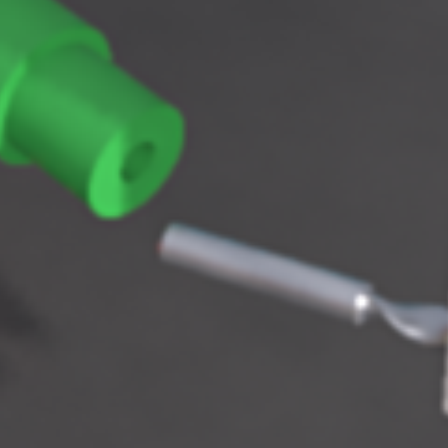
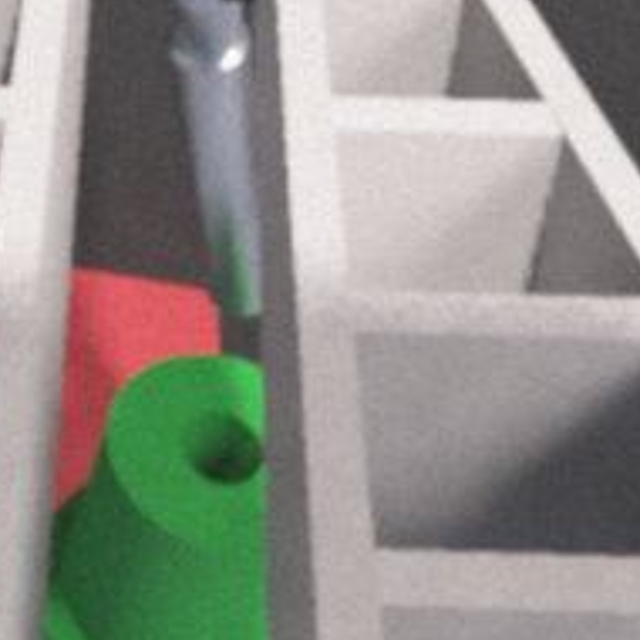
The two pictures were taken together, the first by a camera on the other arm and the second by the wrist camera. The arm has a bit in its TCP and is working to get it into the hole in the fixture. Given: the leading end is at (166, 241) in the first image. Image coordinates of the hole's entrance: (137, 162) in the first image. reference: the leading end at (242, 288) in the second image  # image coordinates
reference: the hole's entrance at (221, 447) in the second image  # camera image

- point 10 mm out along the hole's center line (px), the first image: (197, 207)
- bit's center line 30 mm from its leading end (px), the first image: (407, 317)
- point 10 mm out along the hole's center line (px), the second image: (258, 344)
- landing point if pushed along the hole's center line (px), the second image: (218, 356)
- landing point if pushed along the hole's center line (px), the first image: (127, 211)
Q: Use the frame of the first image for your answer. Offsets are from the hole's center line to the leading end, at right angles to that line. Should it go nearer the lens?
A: Yes
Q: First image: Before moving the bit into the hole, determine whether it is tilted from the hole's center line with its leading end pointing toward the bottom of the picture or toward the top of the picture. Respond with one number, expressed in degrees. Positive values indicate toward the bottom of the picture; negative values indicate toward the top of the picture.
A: 18.8
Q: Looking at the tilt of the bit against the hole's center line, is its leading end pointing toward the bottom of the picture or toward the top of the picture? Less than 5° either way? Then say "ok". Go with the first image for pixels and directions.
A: down
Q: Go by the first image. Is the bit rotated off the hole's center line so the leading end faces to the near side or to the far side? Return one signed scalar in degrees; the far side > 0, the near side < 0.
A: -7.8
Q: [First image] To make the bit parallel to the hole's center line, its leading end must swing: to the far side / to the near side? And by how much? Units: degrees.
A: far side, 7.8°
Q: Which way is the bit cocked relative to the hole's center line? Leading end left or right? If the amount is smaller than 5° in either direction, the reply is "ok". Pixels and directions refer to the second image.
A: right
